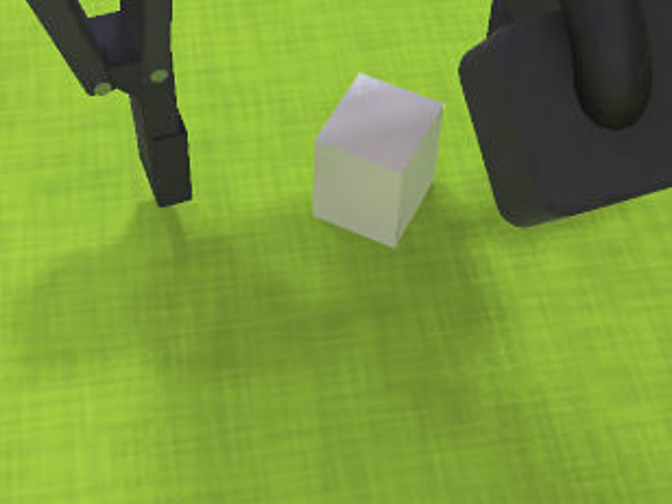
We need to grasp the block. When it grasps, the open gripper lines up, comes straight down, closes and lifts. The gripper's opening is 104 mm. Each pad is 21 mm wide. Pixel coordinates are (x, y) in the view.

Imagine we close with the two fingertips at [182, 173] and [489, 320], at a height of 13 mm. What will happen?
The fingers miss it, and close on air.
